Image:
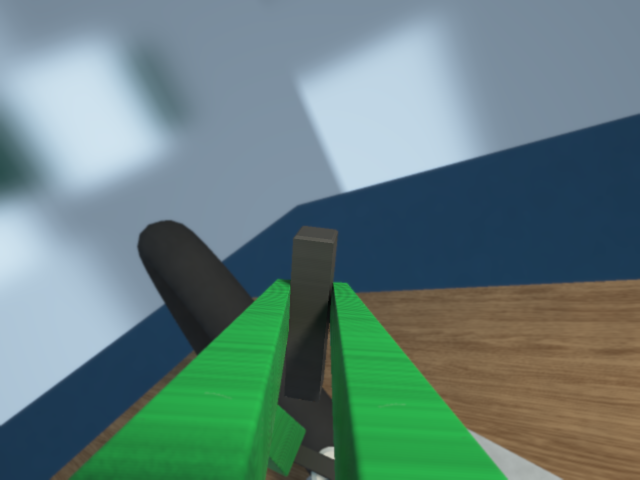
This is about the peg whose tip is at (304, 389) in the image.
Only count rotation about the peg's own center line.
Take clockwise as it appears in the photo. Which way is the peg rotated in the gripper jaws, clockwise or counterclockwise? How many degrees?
8.4° clockwise
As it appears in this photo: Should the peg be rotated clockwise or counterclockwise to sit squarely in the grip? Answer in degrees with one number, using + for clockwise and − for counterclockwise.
-8.4
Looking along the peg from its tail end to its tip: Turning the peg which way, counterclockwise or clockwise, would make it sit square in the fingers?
Counterclockwise
